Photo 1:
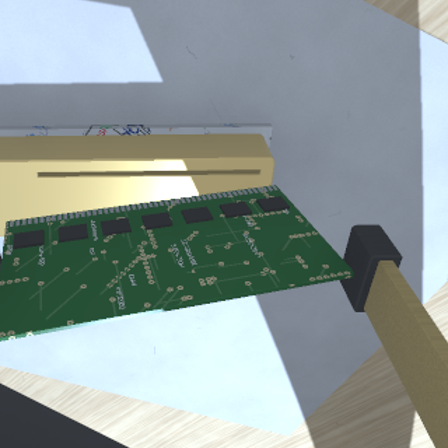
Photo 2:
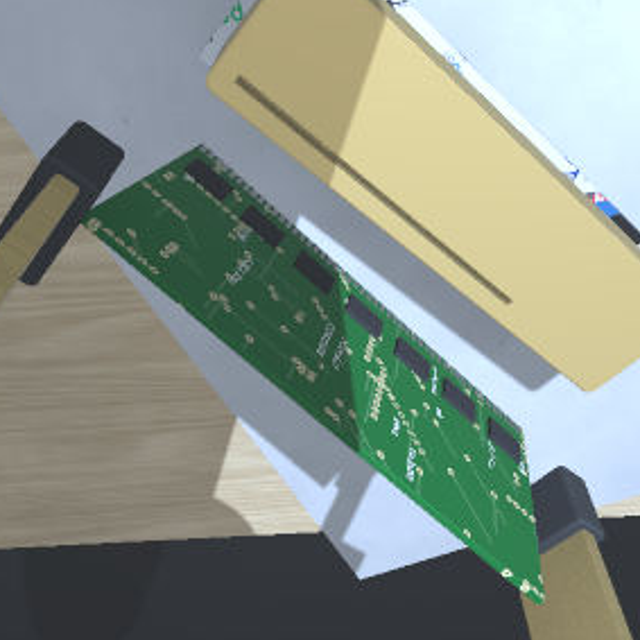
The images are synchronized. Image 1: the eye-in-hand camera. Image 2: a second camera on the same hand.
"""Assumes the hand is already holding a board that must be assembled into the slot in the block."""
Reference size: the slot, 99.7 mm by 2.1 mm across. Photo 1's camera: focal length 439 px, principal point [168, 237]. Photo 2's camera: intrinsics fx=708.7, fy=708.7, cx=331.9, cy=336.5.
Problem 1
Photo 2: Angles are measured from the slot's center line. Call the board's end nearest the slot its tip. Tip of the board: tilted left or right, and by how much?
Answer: Right by 8°

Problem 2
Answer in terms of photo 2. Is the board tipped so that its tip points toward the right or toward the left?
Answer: Its tip points toward the right.

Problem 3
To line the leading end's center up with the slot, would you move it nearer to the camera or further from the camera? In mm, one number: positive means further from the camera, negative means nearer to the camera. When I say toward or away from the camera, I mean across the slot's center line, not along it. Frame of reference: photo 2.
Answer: -4

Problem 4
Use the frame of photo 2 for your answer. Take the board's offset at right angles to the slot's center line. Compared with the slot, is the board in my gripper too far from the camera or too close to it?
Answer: It's too far from the camera.

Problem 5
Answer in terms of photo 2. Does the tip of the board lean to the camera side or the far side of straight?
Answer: It leans to the far side, by 10°.

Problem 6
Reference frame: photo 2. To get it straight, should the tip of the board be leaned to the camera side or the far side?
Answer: Lean it 10° to the camera side.

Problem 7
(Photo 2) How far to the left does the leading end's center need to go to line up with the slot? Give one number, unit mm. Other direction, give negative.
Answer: -7

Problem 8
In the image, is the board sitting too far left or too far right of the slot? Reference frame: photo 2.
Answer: Left
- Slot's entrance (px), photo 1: [148, 173]
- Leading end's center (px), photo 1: [148, 203]
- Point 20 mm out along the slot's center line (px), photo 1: [146, 195]
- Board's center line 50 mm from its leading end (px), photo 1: [183, 295]
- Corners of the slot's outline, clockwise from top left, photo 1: [41, 172], [255, 170], [255, 174], [42, 176]
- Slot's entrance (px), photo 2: [387, 202]
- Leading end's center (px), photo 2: [369, 296]
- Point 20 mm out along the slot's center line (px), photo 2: [392, 237]
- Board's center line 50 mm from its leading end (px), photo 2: [332, 412]
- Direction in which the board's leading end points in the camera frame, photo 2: [0.17, -0.44, 0.88]
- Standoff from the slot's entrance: 39 mm
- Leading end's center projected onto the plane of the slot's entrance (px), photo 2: [363, 219]
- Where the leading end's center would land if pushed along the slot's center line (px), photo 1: [151, 157]
